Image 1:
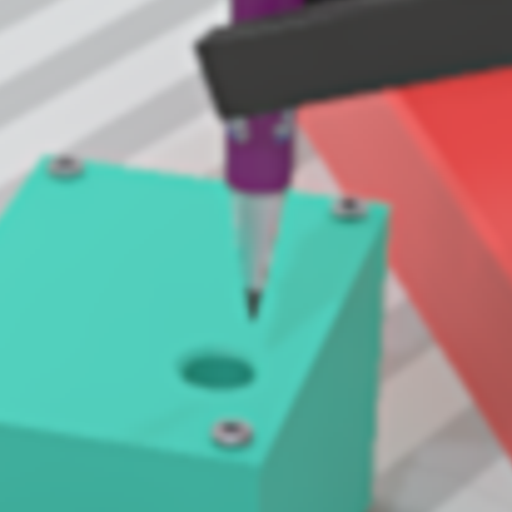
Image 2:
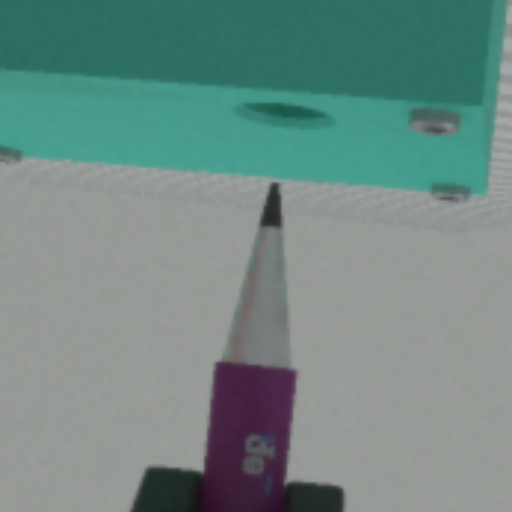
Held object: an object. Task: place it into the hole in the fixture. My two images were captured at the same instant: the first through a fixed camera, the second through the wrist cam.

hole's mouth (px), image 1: (218, 367)
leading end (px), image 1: (252, 319)
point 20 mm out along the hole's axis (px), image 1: (223, 245)
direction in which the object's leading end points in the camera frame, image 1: [-0.02, 0.86, 0.51]
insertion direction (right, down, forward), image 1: [-0.02, 0.86, 0.51]
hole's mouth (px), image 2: (284, 116)
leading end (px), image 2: (275, 182)
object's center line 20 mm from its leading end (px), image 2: (258, 346)
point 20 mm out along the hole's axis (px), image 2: (268, 275)
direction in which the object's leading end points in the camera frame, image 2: [0.11, -0.99, -0.03]
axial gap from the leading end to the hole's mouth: 9 mm
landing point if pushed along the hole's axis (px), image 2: (283, 106)
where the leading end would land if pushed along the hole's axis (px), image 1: (250, 374)
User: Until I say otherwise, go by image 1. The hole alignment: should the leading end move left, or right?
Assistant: left
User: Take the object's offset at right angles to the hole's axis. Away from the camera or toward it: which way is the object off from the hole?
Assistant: toward
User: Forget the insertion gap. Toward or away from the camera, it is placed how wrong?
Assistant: Too much toward the camera
